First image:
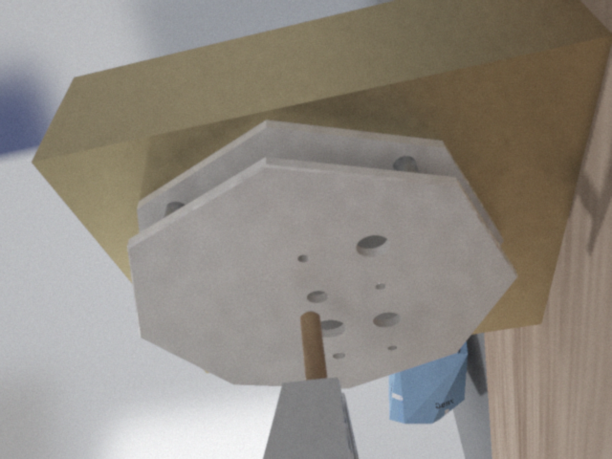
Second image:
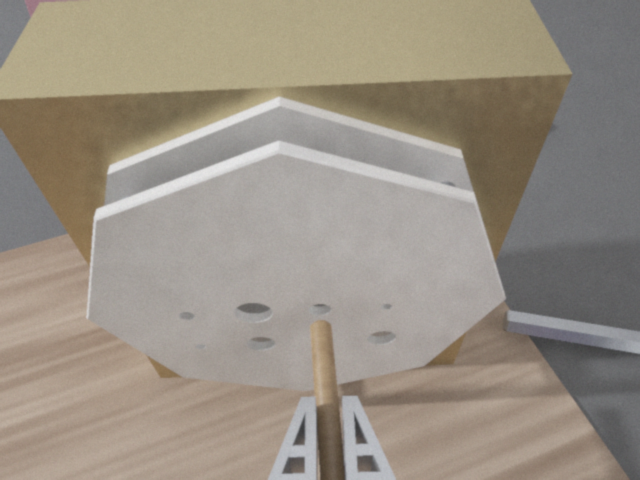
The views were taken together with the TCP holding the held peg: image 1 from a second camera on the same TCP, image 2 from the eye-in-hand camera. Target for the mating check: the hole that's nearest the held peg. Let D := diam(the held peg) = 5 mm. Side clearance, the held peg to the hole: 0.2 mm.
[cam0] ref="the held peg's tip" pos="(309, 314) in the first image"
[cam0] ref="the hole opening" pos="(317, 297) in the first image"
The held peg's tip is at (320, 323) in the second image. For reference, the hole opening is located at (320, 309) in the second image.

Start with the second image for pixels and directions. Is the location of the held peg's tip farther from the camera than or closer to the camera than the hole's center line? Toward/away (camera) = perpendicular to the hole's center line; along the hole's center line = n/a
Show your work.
The second image: tip at (320, 323), hole at (320, 309)
The first image: tip at (309, 314), hole at (317, 297)
Let g be the gap along the axis, d the offset away from the second image's camera, and s the offset to the right in the second image
s ≈ 0.0 mm
In the second image it looks 3.0 mm out along the axis: 0.86 g + 0.51 d = 3.0
In the first image it looks -2.2 mm across the axis (right is positive): 0.99 d - 0.16 s = -2.2
Solving: g = 4.8 mm, d = -2.2 mm
Answer: closer
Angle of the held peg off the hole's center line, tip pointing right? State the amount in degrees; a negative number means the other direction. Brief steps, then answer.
Tip at (320, 323)
30 mm back along its center line: (331, 461)
If it were straight, that would be at (326, 459)
The difference has a component of 4.8 px right
At about 5.13 px/mm, that's 4.8 / 5.13 = 0.9 mm
Its tail end leans asin(0.9 / 30) = 2° that way, so its tip points left
Answer: -2
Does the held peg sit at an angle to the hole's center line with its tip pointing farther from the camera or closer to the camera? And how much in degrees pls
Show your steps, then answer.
Tip at (320, 323)
30 mm back along its center line: (331, 461)
If it were straight, that would be at (326, 459)
The difference has a component of 2.0 px farther from the camera
At about 1.47 px/mm, that's 2.0 / 1.47 = 1.4 mm
Its tail end leans asin(1.4 / 30) = 3° that way, so its tip points closer to the camera
Answer: closer, 3°
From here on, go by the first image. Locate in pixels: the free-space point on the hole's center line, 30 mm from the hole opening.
(326, 415)
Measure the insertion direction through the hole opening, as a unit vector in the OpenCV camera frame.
[-0.04, -0.74, 0.67]
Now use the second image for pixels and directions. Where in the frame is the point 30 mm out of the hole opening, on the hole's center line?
(325, 437)
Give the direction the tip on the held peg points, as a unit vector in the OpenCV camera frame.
[-0.07, -0.81, 0.58]
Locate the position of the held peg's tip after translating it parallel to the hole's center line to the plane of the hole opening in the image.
(319, 305)
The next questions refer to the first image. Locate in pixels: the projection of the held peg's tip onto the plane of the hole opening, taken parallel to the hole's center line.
(308, 298)
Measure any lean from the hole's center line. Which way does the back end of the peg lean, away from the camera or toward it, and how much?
Toward the camera, 2 degrees.
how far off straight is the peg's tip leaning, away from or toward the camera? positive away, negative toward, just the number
+2°
